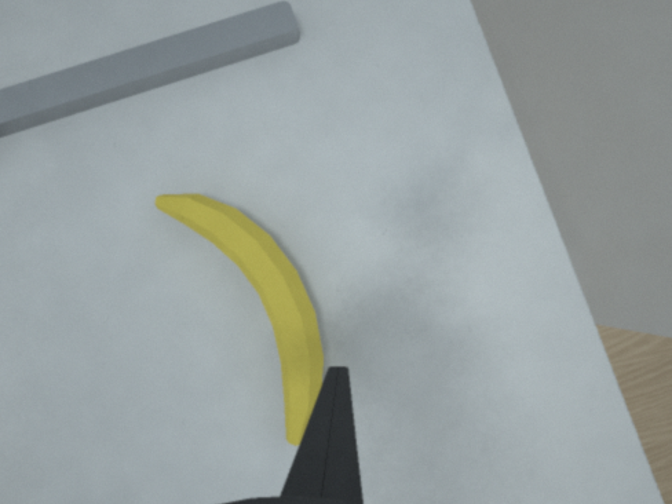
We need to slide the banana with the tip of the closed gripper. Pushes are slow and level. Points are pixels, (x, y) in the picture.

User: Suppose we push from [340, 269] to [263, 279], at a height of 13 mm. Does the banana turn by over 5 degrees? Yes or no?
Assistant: Yes

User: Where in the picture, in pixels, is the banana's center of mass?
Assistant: [263, 290]

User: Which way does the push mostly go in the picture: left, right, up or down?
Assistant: left
